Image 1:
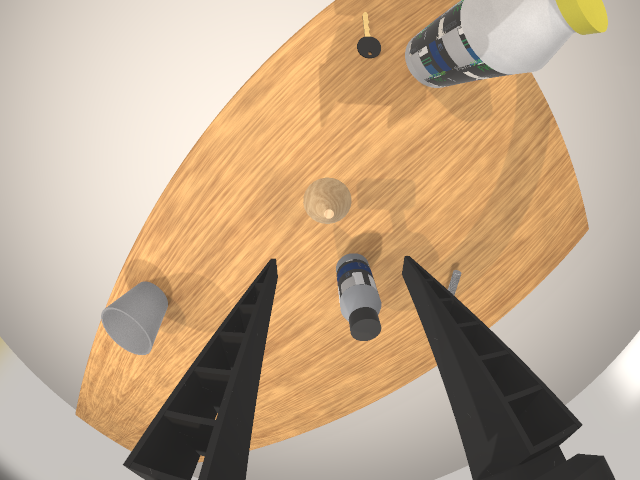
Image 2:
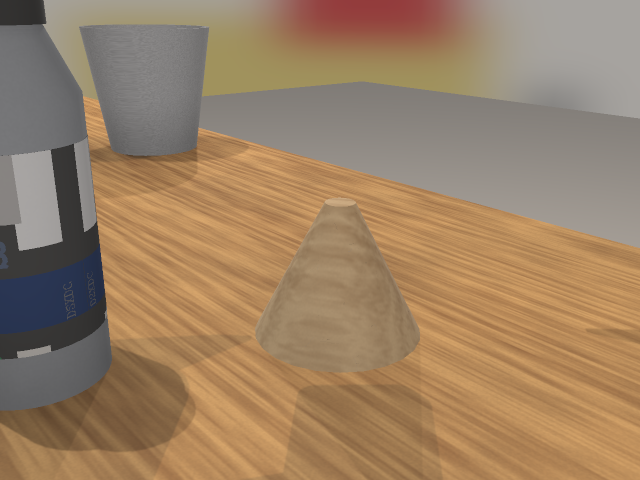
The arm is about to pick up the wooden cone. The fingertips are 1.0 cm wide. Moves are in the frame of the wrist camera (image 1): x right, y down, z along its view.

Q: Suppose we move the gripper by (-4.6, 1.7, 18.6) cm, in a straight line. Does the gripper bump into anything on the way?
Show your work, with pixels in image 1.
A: Path of the gripper's tip: (341, 267) to (289, 265)
Height above the table: 17.3 cm to 1.1 cm
Nothing is in the way.
Answer: No

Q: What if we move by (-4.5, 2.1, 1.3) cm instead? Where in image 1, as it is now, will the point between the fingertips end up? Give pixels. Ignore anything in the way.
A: (254, 302)

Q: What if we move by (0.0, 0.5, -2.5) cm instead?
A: (346, 286)
